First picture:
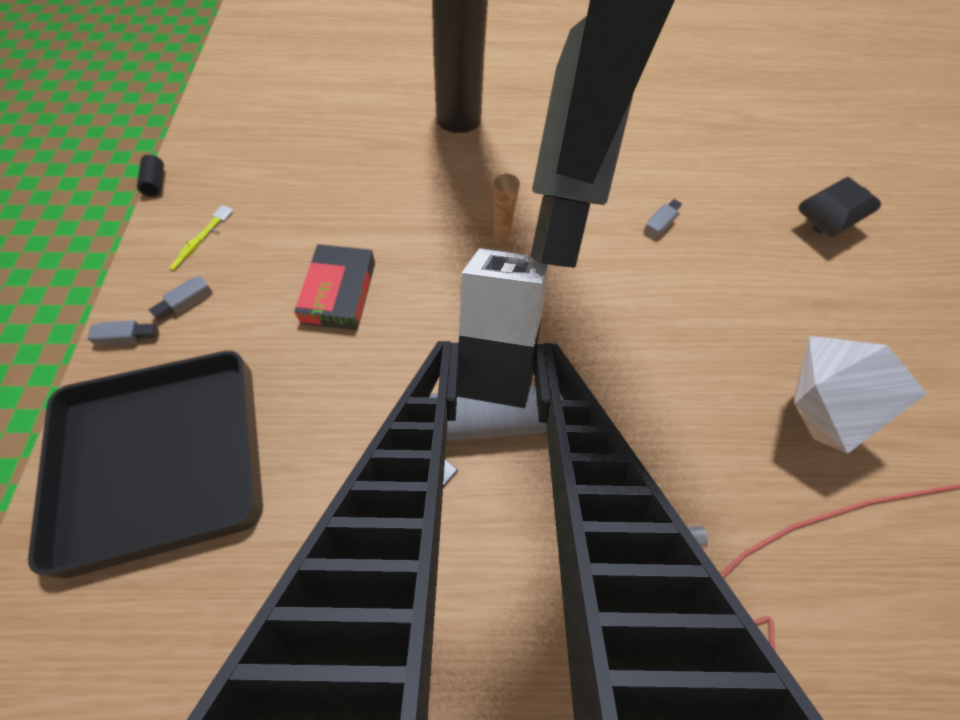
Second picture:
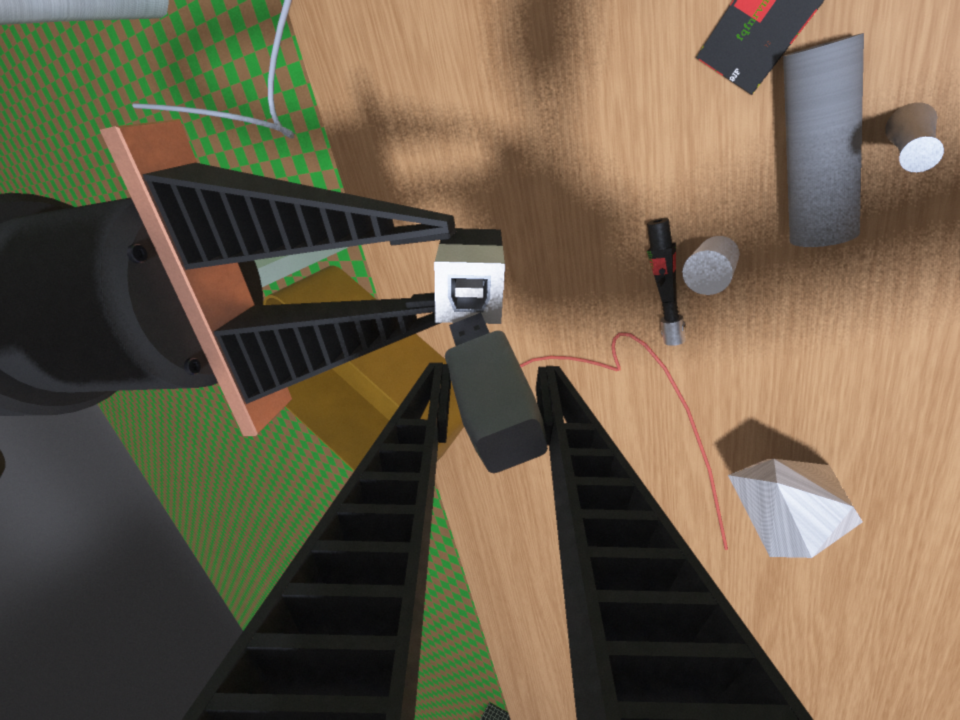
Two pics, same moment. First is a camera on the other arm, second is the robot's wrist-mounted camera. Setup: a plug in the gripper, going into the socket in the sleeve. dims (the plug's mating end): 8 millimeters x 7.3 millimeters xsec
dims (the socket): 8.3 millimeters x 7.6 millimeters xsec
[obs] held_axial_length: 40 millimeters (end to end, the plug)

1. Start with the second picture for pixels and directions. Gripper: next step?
Tilt the plug's back end 12° left and 4° to the near side, pivoting on its leading end. Roll it 20° clockwise, as seen from its back end. Shift the plug 0.6 mm left and 8.6 mm to the near side. Then guide it straight in.
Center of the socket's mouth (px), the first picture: (508, 264)
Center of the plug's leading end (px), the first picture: (553, 263)
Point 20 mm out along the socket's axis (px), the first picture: (518, 156)
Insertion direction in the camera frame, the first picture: [-0.06, 0.87, 0.49]
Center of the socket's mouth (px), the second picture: (469, 293)
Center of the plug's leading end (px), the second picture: (469, 330)
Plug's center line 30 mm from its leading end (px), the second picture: (499, 411)
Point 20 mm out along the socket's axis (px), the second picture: (466, 333)
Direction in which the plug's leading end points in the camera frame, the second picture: [-0.20, -0.55, 0.81]
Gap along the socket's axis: 1.4 mm
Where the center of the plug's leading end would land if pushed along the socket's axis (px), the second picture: (469, 327)
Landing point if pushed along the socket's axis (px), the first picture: (552, 270)
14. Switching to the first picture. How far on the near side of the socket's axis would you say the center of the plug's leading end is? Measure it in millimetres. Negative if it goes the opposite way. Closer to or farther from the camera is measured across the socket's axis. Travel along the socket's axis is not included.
0.4
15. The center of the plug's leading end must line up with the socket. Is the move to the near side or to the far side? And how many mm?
Far side, 0.4 mm
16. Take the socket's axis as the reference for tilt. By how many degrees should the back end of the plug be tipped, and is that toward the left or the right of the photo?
5°, toward the left.
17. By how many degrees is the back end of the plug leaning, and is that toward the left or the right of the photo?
5°, toward the right.
